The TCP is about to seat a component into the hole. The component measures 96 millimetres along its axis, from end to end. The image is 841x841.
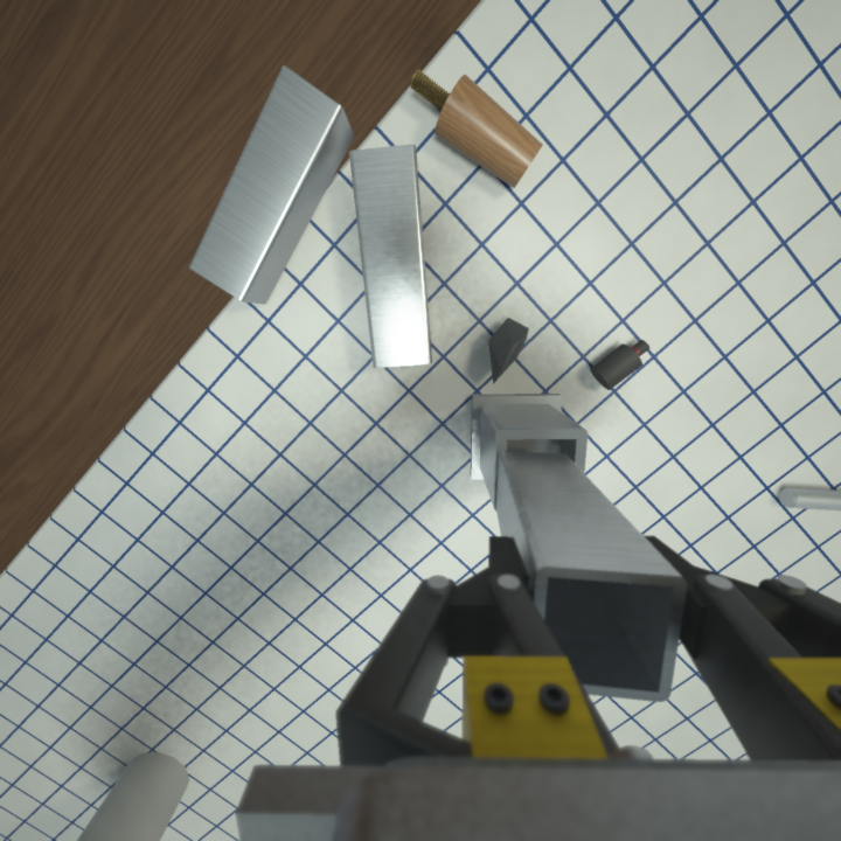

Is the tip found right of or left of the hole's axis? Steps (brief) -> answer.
Tip at (531, 484), hole at (539, 471)
Gap along the axis ≈ 2.4 mm
Pushed straight in, it lands at (530, 482)
Its miss has a component of 8.7 px left
Scale that way ≈ 2.22 px/mm
Offset = 8.7 / 2.22 = 3.9 mm
Final answer: Left

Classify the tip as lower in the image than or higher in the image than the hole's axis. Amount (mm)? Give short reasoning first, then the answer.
Tip at (531, 484), hole at (539, 471)
Gap along the axis ≈ 2.4 mm
Pushed straight in, it lands at (530, 482)
Its miss has a component of 11.0 px down in the image
Scale that way ≈ 2.07 px/mm
Offset = 11.0 / 2.07 = 5.3 mm
Final answer: Lower, 5.3 mm

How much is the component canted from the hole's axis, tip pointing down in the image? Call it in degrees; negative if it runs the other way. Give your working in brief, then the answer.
Tip at (531, 484)
50 mm back along its center line: (556, 536)
If it were straight, that would be at (569, 545)
The difference has a component of 8.9 px up in the image
At about 2.76 px/mm, that's 8.9 / 2.76 = 3.2 mm
Its tail end leans asin(3.2 / 50) = 4° that way, so its tip points down in the image
Final answer: 4

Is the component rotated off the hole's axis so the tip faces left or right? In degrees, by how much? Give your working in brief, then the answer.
Tip at (531, 484)
50 mm back along its center line: (556, 536)
If it were straight, that would be at (569, 545)
The difference has a component of 13.9 px left
At about 3.08 px/mm, that's 13.9 / 3.08 = 4.5 mm
Its tail end leans asin(4.5 / 50) = 5° that way, so its tip points right
Final answer: Right, 5 degrees

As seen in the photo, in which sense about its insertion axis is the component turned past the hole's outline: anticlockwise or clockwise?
clockwise

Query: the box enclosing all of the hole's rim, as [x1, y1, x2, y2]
[504, 439, 576, 503]

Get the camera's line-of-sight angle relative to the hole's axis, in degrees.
26 degrees

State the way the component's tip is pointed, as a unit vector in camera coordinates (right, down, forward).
[0.11, -0.18, 0.98]

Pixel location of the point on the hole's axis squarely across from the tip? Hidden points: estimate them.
(541, 473)
